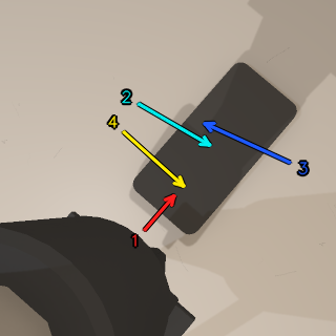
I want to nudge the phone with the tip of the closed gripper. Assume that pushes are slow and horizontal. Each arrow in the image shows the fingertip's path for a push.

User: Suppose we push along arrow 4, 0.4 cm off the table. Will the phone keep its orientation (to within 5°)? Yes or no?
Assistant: No
